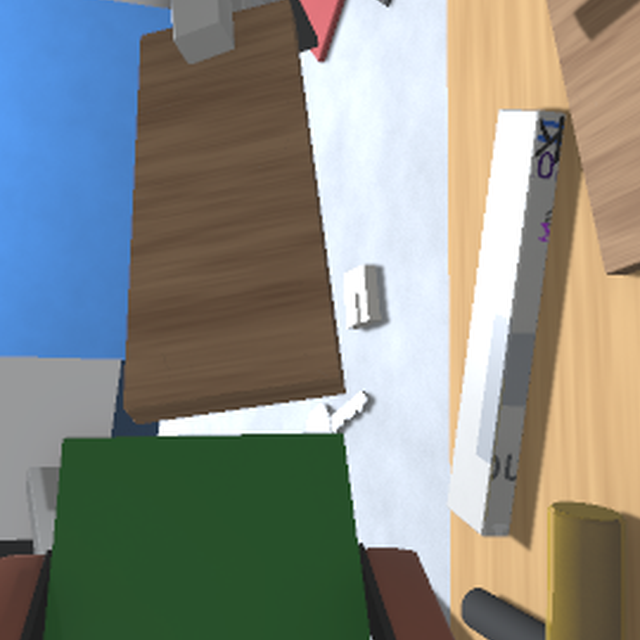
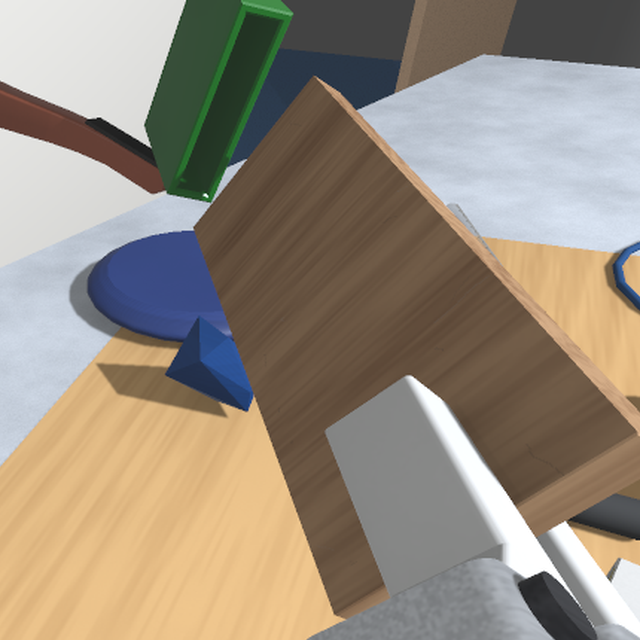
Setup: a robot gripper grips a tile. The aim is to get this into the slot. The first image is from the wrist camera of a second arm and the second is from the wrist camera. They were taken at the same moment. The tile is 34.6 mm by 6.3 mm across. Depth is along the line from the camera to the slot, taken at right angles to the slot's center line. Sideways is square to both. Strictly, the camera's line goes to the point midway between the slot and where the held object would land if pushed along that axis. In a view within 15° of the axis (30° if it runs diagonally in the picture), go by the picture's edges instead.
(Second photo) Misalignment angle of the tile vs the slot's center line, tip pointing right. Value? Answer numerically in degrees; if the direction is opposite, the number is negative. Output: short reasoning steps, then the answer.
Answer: Tip at (260, 164)
50 mm back along its center line: (348, 314)
If it were straight, that would be at (348, 314)
The difference has a component of 0.0 px right
At about 7.71 px/mm, that's 0.0 / 7.71 = 0.0 mm
Its tail end leans asin(0.0 / 50) = 0° that way
Answer: 0
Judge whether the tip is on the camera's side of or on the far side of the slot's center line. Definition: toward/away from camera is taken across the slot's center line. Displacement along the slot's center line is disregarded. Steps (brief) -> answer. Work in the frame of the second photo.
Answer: The second photo: tip at (260, 164), slot at (225, 112)
The first photo: tip at (233, 402), slot at (203, 448)
Let g be the gap along the axis, d the offset away from the second photo's camera, and s the offset to the right in the second photo
s ≈ 0.9 mm
In the second photo it looks 12.2 mm out along the axis: 0.43 g + 0.9 d - 0.01 s = 12.2
In the first photo it looks 6.9 mm out along the axis: 0.93 g - 0.29 d - 0.24 s = 6.9
Solving: g = 10.3 mm, d = 8.6 mm
Answer: far side
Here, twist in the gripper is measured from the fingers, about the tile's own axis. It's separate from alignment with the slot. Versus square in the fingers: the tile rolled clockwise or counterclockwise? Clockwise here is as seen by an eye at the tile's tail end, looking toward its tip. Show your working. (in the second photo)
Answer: Across its tip, its midline runs from (204, 233) to (326, 83)
Square in the fingers, that would run from (195, 227) to (335, 90)
So it's rolled about 8° counterclockwise
Answer: counterclockwise
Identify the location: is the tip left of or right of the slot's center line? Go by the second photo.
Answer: right
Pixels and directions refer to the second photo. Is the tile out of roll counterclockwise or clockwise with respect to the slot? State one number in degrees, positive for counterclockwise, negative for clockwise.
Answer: -16
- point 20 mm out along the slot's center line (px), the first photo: (201, 325)
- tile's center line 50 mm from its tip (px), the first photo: (223, 161)
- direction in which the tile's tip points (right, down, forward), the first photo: [0.02, 0.75, -0.66]
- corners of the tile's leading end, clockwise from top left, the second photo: (313, 74), (339, 91), (216, 239), (192, 227)
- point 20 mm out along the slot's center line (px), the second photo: (249, 154)
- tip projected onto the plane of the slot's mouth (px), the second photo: (248, 142)
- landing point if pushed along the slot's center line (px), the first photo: (236, 467)
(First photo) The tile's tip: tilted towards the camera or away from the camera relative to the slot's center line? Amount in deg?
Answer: 0°
